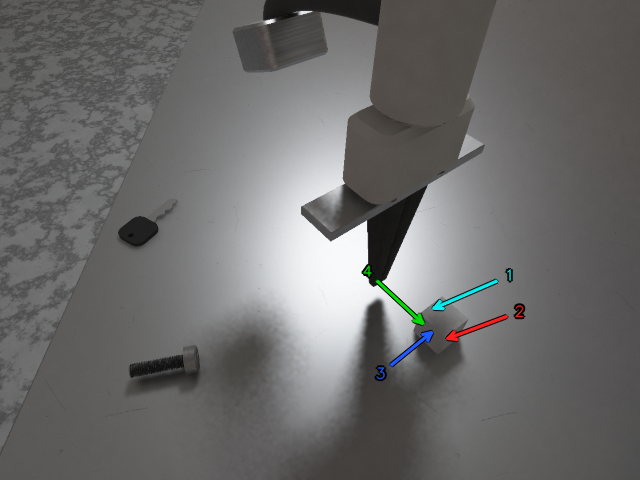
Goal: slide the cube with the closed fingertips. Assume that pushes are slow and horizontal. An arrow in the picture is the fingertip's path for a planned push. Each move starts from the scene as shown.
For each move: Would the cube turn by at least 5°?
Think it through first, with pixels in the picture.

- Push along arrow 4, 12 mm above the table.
Center of mass: (440, 325)
Path: (377, 281) to (422, 323)
Looking along the push, its line passes 8 mm right of the center of mass.
Pushing on the right turns it counterclockwise.
Answer: Yes

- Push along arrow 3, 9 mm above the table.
Center of mass: (440, 325)
Path: (391, 364) to (431, 332)
The line of the push goes through the center of mass.
That leaves almost no lever to turn it.
Answer: No
